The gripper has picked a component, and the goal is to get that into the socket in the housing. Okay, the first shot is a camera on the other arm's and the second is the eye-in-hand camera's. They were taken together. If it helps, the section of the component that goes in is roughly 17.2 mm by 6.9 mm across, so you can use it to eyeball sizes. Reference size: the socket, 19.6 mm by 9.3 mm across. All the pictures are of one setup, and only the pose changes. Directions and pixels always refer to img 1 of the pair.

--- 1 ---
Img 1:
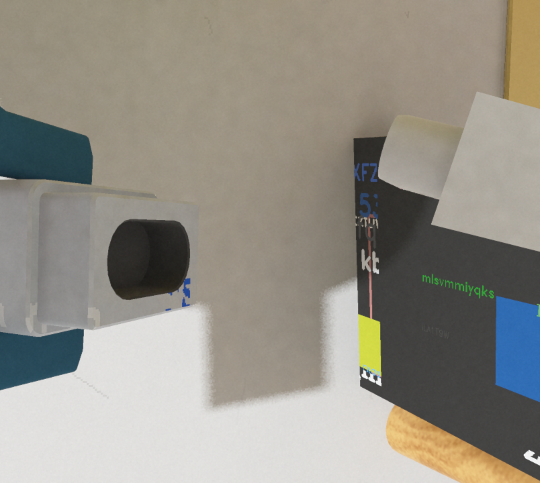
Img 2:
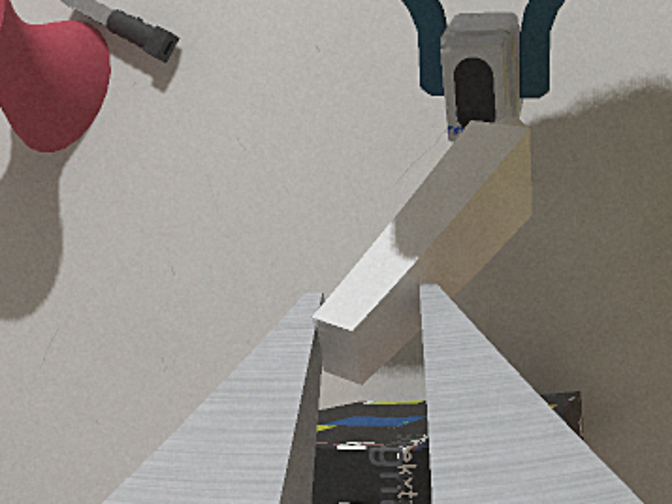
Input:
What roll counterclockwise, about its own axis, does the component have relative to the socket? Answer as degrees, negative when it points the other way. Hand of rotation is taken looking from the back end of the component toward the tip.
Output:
0
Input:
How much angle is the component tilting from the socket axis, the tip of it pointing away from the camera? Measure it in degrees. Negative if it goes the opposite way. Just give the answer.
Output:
-1
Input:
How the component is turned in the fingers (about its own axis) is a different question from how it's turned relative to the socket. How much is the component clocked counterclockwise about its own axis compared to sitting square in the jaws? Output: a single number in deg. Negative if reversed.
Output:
+1
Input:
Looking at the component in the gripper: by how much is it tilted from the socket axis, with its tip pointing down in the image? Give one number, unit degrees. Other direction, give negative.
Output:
-16
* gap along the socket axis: 30 mm

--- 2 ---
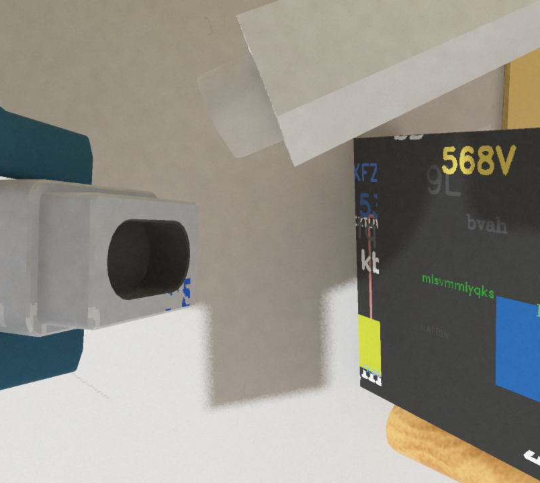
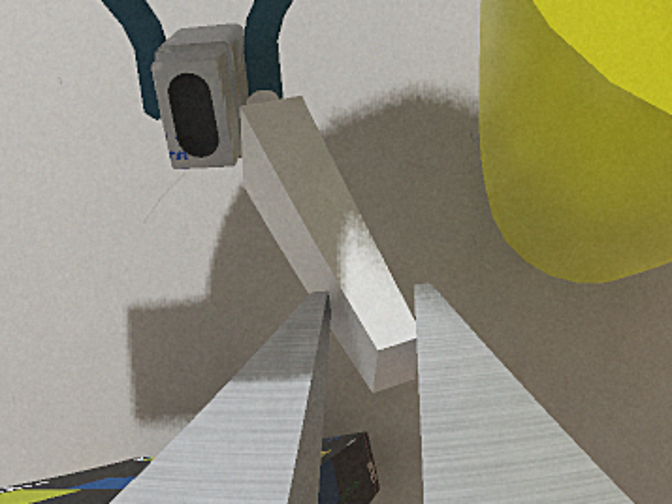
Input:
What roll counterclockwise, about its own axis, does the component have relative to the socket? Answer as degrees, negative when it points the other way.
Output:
-7
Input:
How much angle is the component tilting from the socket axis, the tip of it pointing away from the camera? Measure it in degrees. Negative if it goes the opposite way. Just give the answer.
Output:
-18
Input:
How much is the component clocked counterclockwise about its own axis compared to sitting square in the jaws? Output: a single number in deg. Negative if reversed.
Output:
-10
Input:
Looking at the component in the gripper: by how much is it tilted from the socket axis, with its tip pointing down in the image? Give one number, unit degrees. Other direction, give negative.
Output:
+22
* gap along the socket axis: 9 mm

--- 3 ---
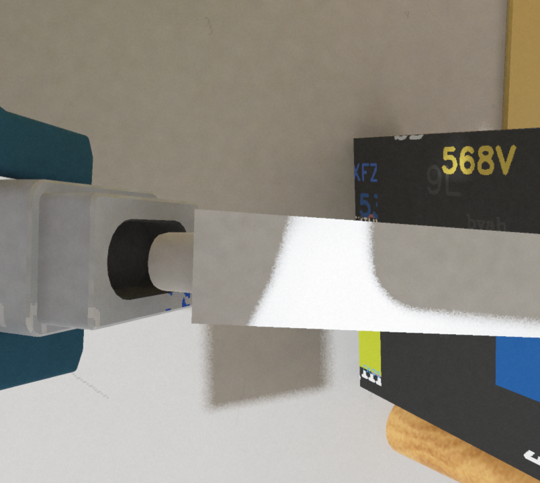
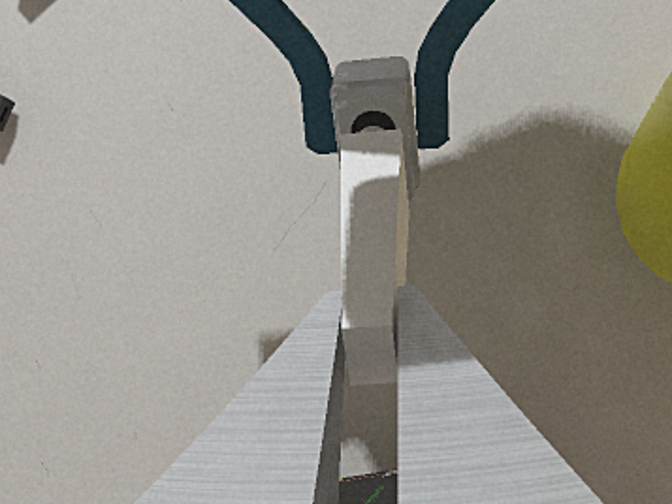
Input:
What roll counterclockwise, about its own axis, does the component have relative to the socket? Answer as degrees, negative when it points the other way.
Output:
0
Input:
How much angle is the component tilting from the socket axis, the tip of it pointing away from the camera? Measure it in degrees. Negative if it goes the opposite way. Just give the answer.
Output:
0
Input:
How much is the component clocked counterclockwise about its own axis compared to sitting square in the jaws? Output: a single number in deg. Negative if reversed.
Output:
0
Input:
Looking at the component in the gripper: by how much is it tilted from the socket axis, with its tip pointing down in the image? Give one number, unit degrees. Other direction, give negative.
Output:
0
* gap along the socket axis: 4 mm

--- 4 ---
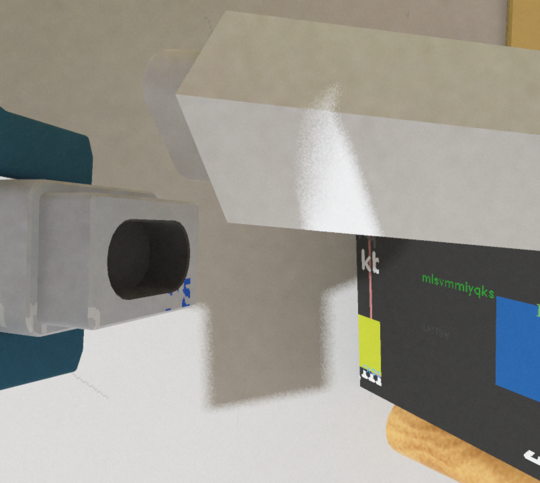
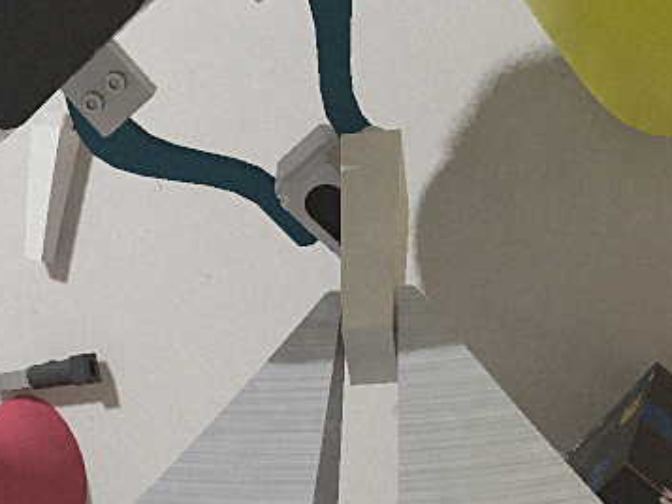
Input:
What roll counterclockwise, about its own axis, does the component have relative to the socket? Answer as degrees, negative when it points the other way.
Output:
-36
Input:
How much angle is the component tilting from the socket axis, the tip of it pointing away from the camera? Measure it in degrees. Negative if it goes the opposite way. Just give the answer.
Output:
+1
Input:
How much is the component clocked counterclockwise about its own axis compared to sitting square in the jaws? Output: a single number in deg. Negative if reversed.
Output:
0
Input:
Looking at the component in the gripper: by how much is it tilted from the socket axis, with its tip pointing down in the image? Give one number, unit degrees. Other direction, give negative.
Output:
-8
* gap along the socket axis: 7 mm

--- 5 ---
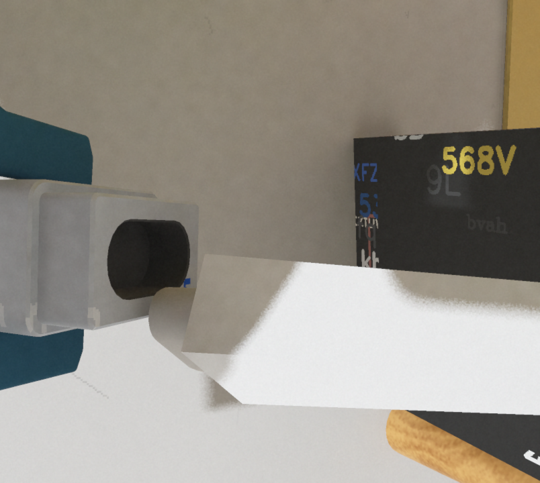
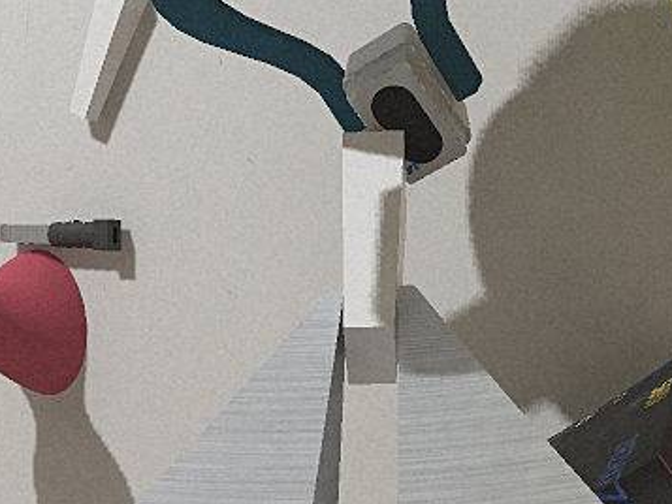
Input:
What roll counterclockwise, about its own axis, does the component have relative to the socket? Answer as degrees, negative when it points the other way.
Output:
-31
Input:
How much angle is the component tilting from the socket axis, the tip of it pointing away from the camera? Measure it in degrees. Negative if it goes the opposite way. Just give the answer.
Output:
+1
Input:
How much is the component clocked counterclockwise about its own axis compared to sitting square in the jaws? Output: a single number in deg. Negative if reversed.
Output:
-3
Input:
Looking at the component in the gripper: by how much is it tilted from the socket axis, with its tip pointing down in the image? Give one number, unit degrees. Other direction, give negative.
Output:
+3
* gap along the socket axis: 3 mm
